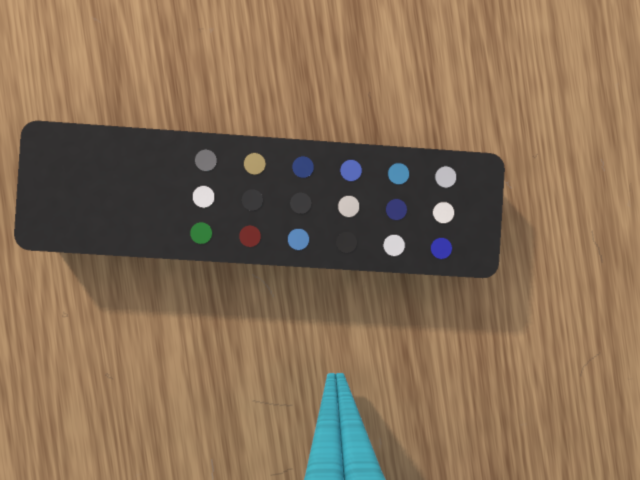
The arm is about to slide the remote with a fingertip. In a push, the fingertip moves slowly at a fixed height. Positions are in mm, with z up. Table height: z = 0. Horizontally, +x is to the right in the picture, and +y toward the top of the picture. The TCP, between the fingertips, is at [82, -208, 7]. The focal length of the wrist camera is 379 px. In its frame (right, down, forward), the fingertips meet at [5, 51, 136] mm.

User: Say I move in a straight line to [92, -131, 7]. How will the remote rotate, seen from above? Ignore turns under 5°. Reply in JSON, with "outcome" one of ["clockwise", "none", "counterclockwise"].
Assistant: {"outcome": "counterclockwise"}
